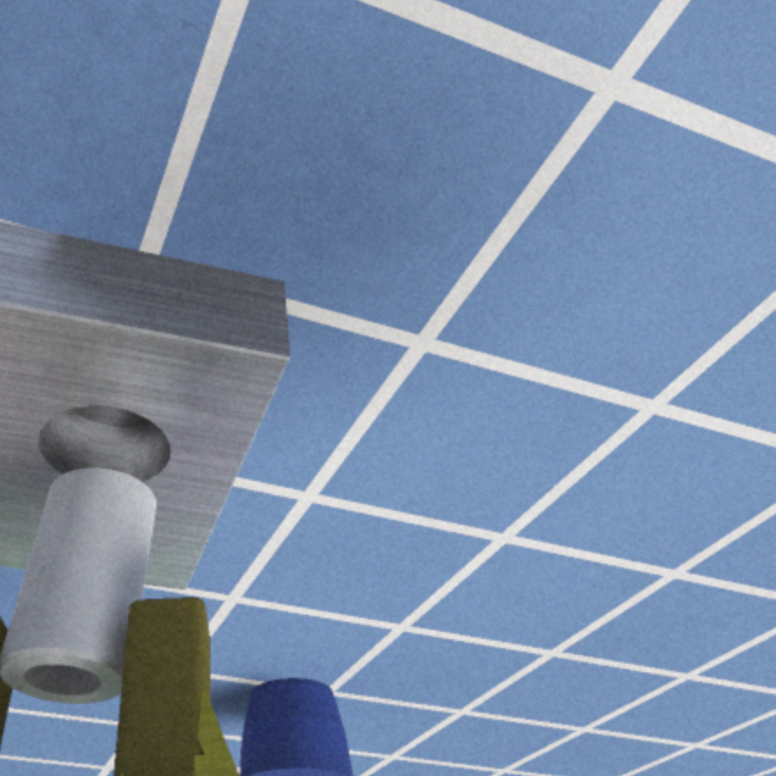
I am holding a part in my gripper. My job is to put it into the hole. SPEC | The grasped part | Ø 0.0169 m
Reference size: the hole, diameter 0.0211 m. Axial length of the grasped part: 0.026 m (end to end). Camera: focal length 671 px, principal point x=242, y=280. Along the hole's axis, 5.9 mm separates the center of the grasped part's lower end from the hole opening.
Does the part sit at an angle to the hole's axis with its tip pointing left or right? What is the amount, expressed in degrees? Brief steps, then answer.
Tip at x=103, y=500
20 mm back along its center line: x=74, y=630
If it were straight, that would be at x=79, y=630
The difference has a component of 5.1 px left
At about 7.49 px/mm, that's 5.1 / 7.49 = 0.7 mm
Its tail end leans asin(0.7 / 20) = 2° that way, so its tip points right
=> 2° right
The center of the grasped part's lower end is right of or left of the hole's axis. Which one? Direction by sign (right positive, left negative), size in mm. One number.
1.2
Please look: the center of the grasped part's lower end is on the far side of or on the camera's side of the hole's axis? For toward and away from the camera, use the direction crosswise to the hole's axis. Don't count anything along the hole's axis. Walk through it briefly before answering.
Tip at x=103, y=500, hole at x=105, y=448
Gap along the axis ≈ 5.9 mm
Pushed straight in, it lands at x=108, y=468
Its miss has a component of 18.8 px away from the camera
Scale that way ≈ 3.69 px/mm
Offset = 18.8 / 3.69 = 5.1 mm
=> Far side
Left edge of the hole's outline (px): x=38, y=439
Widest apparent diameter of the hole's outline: 133 px
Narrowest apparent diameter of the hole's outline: 80 px
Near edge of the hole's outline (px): x=112, y=406
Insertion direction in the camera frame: [0.00, -0.63, 0.77]
